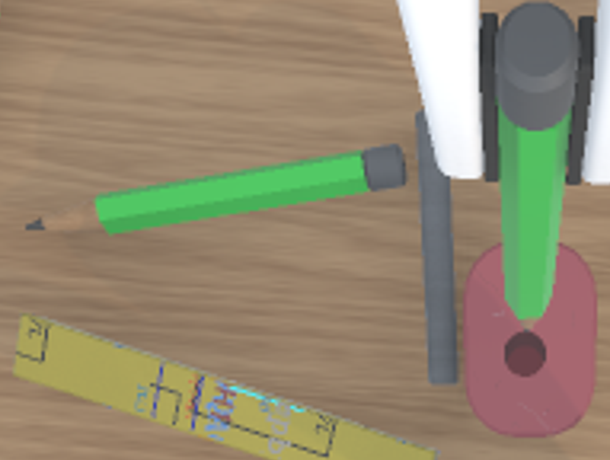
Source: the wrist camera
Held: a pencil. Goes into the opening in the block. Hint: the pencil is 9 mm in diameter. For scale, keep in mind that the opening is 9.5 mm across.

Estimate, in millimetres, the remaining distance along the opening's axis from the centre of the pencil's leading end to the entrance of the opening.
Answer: Hard to tell from nearly end-on: roughly 0 to 21 mm. A look from the side would settle it.
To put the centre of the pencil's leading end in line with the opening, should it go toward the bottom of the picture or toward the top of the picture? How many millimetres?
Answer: 4 mm down
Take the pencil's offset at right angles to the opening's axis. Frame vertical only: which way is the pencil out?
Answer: Toward the top
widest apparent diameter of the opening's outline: 46 px
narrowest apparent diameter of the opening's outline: 42 px
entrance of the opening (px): [525, 354]
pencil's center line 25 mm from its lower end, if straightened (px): [527, 315]
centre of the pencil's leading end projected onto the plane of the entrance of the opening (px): [527, 335]
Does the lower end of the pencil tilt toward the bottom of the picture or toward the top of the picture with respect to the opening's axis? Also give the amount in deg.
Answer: 11 degrees down
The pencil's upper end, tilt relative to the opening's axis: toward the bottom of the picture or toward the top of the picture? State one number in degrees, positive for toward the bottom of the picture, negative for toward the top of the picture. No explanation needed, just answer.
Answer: -11
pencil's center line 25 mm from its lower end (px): [528, 287]
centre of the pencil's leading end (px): [527, 330]
